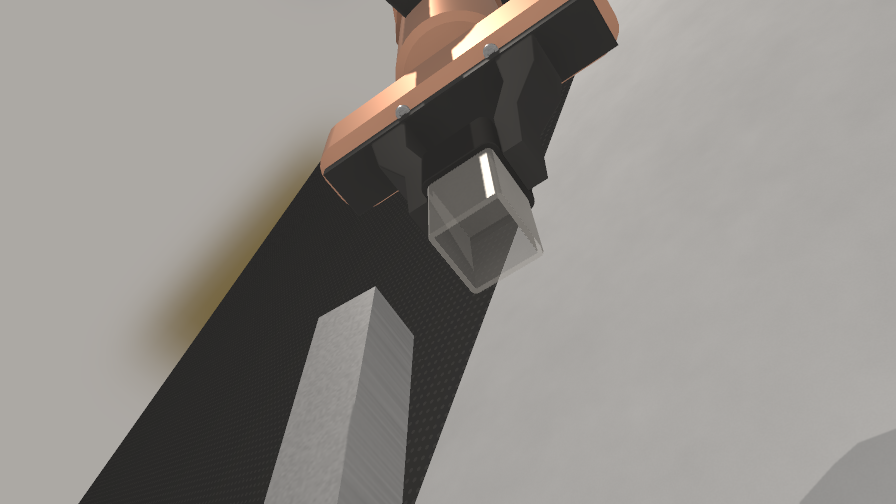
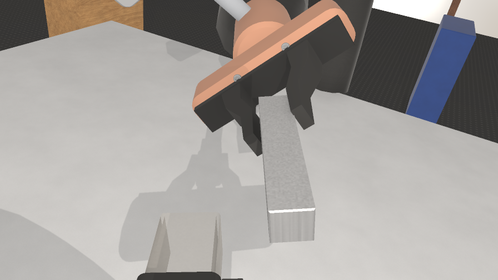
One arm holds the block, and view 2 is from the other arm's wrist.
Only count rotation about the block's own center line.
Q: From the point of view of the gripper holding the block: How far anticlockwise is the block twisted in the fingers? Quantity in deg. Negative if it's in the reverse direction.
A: +31
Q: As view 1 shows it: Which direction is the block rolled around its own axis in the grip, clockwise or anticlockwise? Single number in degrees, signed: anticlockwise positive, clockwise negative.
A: +31
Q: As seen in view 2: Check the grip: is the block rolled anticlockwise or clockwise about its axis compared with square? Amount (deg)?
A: 31 deg clockwise
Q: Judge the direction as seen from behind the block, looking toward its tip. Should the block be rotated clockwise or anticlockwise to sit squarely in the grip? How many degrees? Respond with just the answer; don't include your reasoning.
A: 31 deg clockwise
